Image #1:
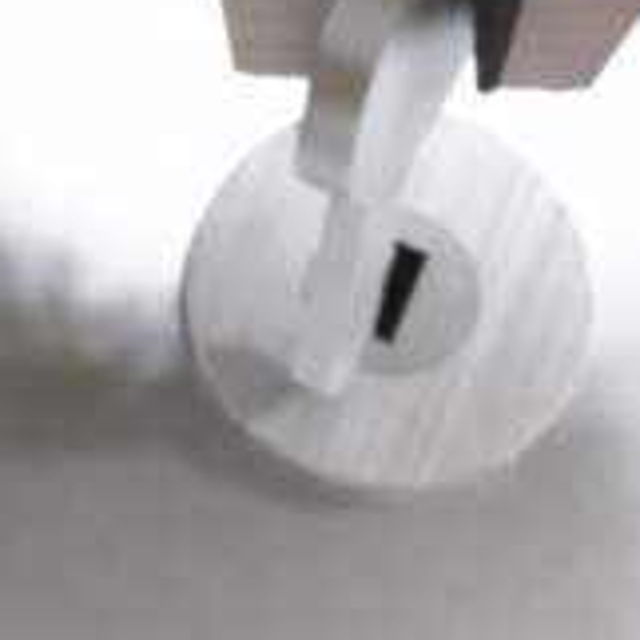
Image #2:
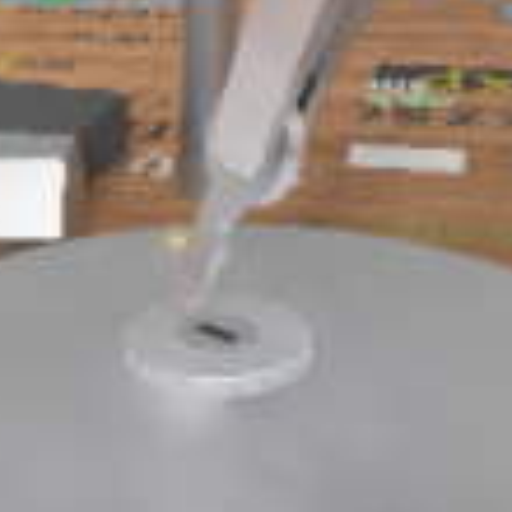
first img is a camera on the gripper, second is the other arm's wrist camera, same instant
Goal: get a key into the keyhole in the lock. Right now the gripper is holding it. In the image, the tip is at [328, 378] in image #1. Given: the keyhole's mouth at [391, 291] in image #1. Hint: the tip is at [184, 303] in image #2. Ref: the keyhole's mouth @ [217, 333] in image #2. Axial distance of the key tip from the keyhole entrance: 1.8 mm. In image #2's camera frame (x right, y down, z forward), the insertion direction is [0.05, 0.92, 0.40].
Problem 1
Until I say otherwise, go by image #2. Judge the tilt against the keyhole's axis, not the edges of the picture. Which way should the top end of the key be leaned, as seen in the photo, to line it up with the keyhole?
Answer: Left
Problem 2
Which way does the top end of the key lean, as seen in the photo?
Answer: Right
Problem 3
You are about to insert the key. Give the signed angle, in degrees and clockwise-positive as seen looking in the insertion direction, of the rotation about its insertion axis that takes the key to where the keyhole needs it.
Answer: -11.8°
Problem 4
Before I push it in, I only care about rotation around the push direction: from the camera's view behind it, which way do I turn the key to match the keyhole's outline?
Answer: Counterclockwise
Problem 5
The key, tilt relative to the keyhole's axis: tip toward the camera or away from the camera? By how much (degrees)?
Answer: 3.3 degrees away
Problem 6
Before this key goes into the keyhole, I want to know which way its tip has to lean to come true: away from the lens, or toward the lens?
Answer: Toward the lens
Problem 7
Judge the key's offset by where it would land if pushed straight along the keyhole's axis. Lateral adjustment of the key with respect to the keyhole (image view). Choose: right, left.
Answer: Right
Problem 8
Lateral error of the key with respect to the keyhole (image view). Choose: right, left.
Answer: Left
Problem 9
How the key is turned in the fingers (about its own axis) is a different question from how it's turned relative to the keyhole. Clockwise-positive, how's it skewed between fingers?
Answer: +28.9°
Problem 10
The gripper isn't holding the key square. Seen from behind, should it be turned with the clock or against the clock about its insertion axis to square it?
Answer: It should be turned against the clock.
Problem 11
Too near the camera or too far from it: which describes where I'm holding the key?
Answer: Too far from it.
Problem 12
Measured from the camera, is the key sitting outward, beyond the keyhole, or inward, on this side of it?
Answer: Outward
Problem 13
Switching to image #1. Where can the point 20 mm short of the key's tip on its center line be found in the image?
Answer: [372, 183]
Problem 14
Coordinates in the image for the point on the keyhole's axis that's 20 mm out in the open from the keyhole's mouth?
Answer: [471, 181]
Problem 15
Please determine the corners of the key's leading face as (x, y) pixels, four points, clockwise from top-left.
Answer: [319, 360], [352, 376], [337, 396], [304, 380]
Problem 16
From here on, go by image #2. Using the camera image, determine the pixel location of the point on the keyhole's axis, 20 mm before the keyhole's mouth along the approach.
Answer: [216, 223]
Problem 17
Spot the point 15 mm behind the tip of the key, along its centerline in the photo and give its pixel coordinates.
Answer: [215, 230]
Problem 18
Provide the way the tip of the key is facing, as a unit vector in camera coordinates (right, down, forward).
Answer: [-0.31, 0.83, 0.46]
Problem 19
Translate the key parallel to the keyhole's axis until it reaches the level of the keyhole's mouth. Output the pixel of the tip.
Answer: [184, 312]
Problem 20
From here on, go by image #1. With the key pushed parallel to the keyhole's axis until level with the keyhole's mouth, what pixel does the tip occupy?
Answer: [322, 386]
